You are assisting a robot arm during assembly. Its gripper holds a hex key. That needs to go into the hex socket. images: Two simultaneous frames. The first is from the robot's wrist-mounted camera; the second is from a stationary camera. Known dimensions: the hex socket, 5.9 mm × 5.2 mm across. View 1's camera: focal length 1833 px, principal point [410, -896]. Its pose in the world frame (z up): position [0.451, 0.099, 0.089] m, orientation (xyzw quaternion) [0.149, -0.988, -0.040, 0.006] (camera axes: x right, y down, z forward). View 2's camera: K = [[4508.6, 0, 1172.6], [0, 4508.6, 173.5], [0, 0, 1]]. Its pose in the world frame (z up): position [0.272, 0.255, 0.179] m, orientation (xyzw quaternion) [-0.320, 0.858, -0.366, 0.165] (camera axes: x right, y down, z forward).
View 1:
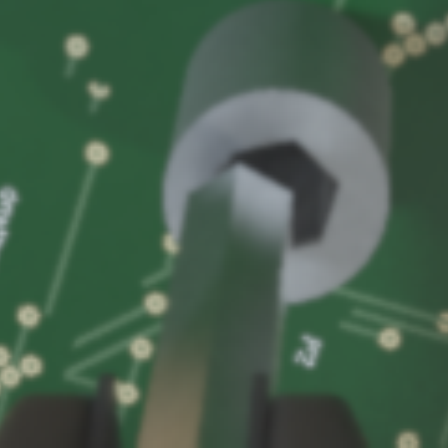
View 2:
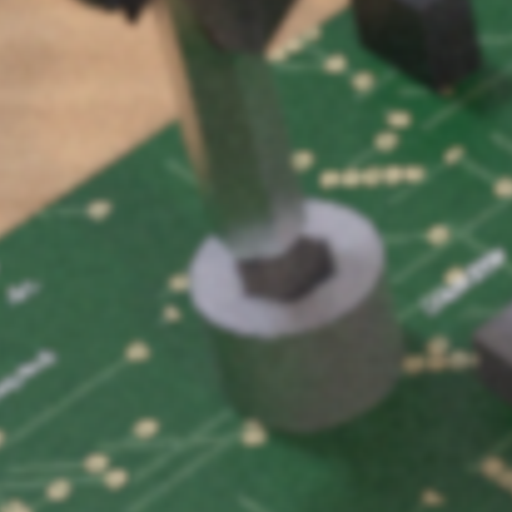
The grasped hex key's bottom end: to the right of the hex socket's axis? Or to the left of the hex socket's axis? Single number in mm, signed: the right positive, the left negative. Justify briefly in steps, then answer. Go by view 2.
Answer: Tip at [261, 231], hex socket at [286, 267]
Gap along the axis ≈ 1.9 mm
Pushed straight in, it lands at [267, 255]
Its miss has a component of 16.0 px to the left
Scale that way ≈ 17.93 px/mm
Offset = 16.0 / 17.93 = 0.9 mm
Answer: -0.9
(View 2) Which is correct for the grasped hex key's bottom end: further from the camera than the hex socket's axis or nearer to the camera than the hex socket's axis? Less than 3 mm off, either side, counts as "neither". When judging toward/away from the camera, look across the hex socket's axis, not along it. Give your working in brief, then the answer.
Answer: View 2: tip at [261, 231], hex socket at [286, 267]
View 1: tip at [240, 217], hex socket at [276, 197]
Let g be the gap along the axis, d the offset away from view 2's camera, and s the offset to the right in view 2
s ≈ -0.9 mm
In view 2 it looks 2.3 mm out along the axis: 0.74 g + 0.67 d = 2.3
In view 1 it looks 0.9 mm out along the axis: 0.58 g - 0.53 d - 0.61 s = 0.9
Solving: g = 1.9 mm, d = 1.4 mm
Answer: neither
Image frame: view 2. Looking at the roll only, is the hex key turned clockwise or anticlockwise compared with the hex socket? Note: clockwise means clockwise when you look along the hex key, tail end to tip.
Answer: anticlockwise
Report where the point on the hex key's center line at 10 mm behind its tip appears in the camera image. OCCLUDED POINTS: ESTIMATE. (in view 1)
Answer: [216, 378]
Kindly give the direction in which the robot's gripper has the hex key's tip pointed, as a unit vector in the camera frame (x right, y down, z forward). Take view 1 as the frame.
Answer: [0.01, -0.07, 1.00]
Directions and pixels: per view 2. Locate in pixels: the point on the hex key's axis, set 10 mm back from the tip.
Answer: [227, 98]
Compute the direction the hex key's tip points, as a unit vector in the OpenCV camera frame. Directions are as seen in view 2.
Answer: [0.05, 0.74, 0.67]
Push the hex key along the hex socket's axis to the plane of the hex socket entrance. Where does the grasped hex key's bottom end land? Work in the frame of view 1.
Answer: [243, 190]
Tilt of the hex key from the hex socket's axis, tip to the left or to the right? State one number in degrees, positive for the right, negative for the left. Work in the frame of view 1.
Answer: 0
